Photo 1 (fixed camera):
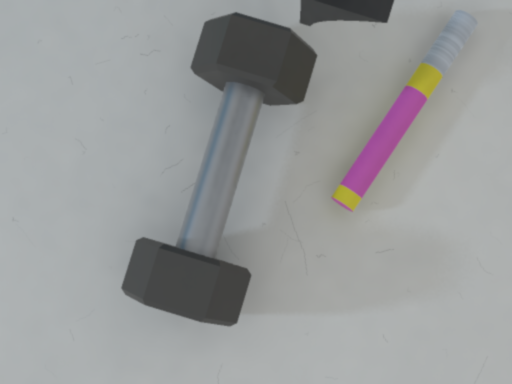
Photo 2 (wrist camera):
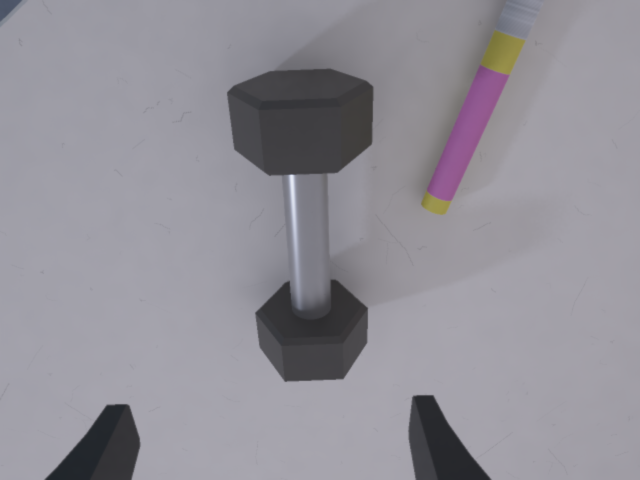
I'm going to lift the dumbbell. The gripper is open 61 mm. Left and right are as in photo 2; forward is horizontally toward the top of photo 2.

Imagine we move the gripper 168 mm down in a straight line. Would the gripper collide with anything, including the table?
Yes.
